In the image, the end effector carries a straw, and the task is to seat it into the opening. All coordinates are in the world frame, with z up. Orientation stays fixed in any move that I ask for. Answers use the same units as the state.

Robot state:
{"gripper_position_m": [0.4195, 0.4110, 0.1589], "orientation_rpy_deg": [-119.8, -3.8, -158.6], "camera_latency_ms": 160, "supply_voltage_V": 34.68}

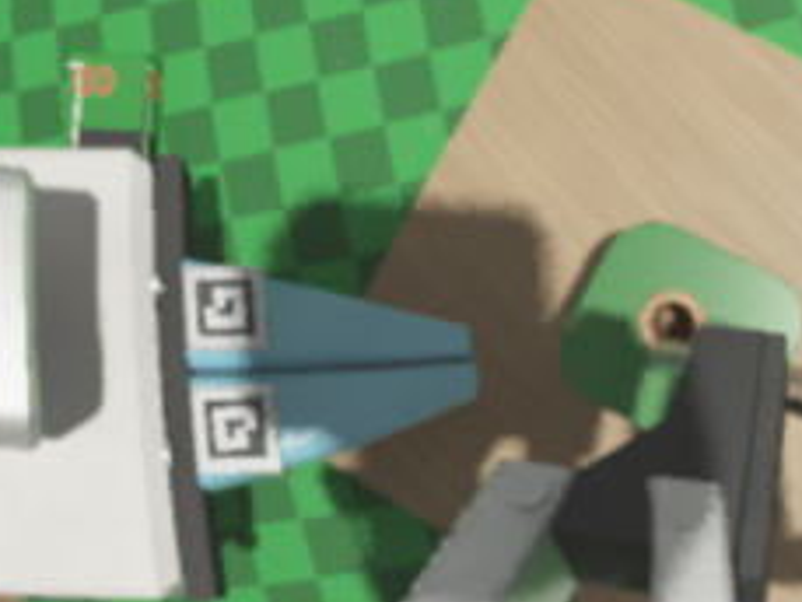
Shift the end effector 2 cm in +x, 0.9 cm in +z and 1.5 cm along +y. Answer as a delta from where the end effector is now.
[0.0200, 0.0150, 0.0090]
